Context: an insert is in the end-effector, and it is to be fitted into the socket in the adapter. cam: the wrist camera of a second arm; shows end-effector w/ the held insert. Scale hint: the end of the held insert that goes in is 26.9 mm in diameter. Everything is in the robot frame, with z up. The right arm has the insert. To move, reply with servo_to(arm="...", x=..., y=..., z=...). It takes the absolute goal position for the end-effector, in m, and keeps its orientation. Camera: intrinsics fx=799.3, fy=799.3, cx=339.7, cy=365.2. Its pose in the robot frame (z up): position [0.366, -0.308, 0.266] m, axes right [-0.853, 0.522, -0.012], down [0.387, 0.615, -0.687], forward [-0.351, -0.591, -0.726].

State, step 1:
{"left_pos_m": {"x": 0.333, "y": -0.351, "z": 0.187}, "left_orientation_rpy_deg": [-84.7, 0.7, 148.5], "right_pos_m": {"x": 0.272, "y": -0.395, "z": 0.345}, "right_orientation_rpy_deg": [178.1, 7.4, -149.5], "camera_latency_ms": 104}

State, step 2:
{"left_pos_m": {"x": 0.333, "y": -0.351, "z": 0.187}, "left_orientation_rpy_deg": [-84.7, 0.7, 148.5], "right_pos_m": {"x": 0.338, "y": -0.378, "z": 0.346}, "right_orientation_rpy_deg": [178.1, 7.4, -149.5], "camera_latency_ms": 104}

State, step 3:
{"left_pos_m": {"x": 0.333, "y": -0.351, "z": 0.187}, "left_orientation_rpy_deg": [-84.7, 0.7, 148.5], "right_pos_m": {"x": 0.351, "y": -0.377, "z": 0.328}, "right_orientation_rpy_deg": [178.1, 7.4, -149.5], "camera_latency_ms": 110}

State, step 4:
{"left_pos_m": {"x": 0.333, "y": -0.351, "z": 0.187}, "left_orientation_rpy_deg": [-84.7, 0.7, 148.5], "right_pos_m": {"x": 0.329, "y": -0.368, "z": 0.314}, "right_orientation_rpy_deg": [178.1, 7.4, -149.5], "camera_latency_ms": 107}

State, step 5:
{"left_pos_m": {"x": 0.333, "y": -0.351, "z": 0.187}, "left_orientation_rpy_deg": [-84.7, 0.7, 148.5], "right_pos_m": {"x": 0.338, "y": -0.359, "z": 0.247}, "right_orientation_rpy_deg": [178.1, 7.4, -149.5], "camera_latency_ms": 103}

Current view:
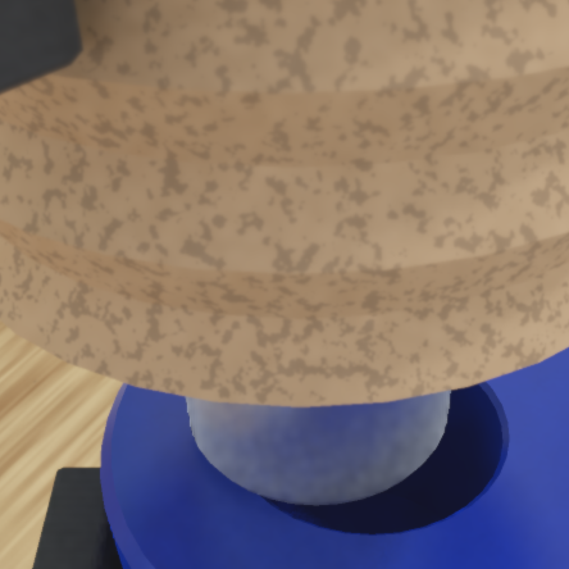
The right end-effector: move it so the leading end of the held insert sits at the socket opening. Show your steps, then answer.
Now at {"x": 0.338, "y": -0.359, "z": 0.247}
Move by {"x": -0.004, "y": 0.004, "z": 0.000}
x: 0.338 - 0.004 = 0.334
y: -0.359 + 0.004 = -0.355
z: 0.247 + 0.000 = 0.247
Answer: servo_to(arm="right", x=0.334, y=-0.355, z=0.247)
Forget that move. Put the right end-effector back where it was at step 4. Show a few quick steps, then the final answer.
Now at {"x": 0.338, "y": -0.359, "z": 0.247}
Move by {"x": -0.009, "y": -0.009, "z": 0.067}
x: 0.338 - 0.009 = 0.329
y: -0.359 - 0.009 = -0.368
z: 0.247 + 0.067 = 0.314
Answer: servo_to(arm="right", x=0.329, y=-0.368, z=0.314)
